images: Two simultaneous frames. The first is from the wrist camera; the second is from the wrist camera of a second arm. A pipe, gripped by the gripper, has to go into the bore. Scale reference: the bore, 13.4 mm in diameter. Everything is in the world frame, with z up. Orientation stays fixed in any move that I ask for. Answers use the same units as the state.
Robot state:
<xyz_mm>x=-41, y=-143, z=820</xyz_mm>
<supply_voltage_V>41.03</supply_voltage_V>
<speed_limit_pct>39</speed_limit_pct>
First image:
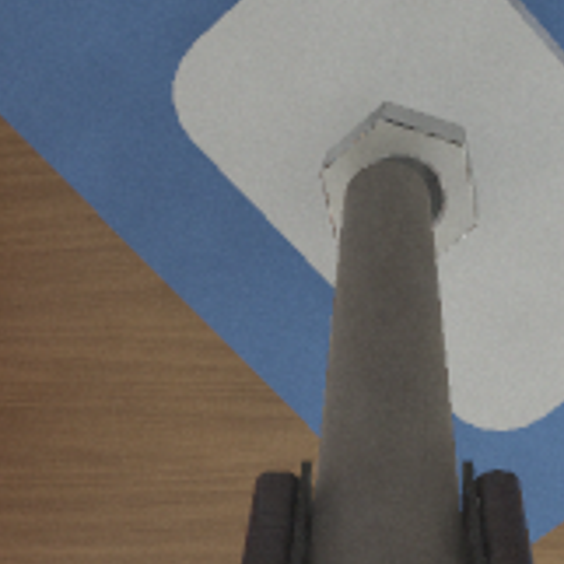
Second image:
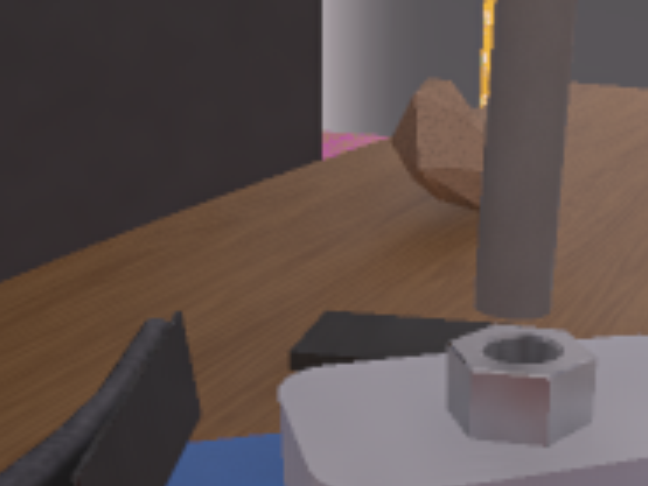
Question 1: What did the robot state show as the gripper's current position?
x=-41, y=-143, z=820
